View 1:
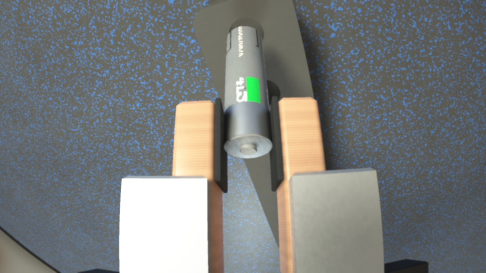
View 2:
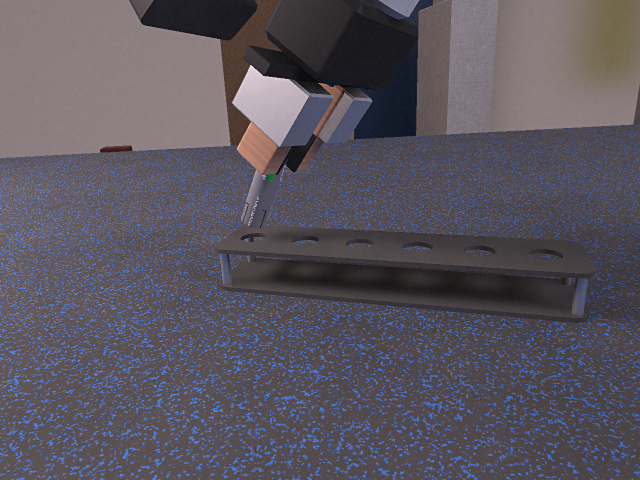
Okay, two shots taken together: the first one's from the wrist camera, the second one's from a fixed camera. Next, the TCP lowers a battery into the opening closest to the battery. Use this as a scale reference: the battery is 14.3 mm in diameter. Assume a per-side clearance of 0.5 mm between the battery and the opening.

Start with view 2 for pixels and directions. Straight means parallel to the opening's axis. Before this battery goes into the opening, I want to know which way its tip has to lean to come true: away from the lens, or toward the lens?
Toward the lens
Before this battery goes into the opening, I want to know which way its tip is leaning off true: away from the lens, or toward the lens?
Away from the lens
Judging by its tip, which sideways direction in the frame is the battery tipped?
Left
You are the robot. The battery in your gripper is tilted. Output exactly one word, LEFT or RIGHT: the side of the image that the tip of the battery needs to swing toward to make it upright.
RIGHT
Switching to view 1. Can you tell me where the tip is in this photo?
(244, 39)
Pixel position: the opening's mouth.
(246, 34)
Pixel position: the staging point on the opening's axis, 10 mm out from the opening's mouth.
(244, 40)
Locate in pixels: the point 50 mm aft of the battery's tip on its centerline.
(248, 147)
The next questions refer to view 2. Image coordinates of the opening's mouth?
(254, 237)
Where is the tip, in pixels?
(252, 222)
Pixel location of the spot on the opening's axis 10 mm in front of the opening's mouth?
(252, 220)
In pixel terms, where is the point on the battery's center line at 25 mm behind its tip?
(266, 182)
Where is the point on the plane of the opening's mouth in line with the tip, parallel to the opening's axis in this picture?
(254, 237)
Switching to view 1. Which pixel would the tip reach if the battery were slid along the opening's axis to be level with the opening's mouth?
(246, 34)
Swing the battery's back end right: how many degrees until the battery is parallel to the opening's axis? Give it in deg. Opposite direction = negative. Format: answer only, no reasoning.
-13.7
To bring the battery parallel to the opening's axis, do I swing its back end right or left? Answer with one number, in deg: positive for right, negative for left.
-13.7
